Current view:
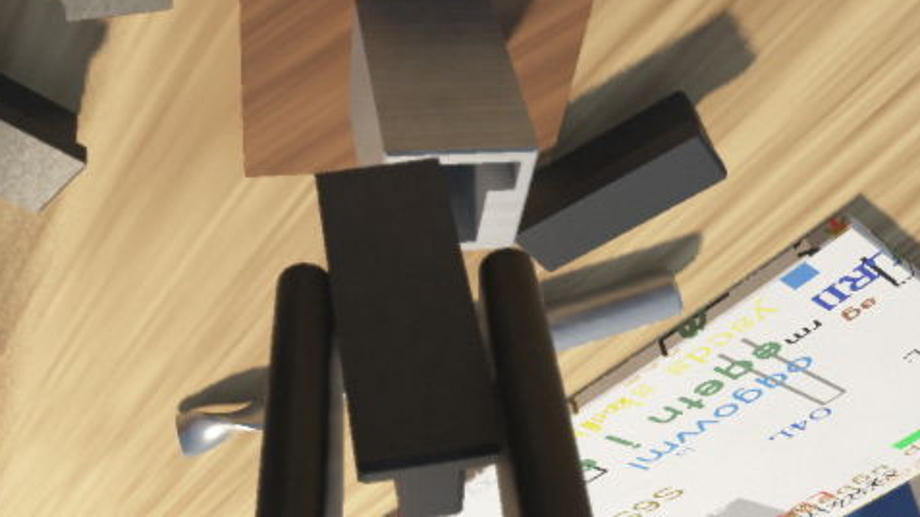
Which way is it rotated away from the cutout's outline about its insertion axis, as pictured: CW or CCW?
CCW

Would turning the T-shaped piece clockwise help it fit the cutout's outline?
Yes.

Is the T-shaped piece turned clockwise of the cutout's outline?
No.

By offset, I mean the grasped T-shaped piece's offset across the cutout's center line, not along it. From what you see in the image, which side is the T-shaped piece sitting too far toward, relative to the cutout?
The left

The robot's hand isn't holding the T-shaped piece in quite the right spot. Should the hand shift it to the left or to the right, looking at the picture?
It should shift it to the right.

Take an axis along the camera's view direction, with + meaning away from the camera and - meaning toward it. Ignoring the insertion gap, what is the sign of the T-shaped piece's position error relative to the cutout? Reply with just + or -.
-

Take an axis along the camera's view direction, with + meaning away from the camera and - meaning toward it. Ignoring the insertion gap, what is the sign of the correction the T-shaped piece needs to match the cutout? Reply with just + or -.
+
